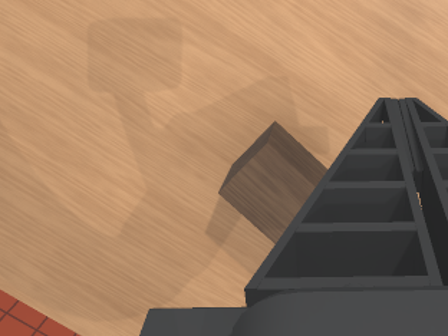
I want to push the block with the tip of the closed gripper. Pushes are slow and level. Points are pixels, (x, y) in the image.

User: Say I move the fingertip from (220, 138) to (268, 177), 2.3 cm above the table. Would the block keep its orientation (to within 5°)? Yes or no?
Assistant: Yes
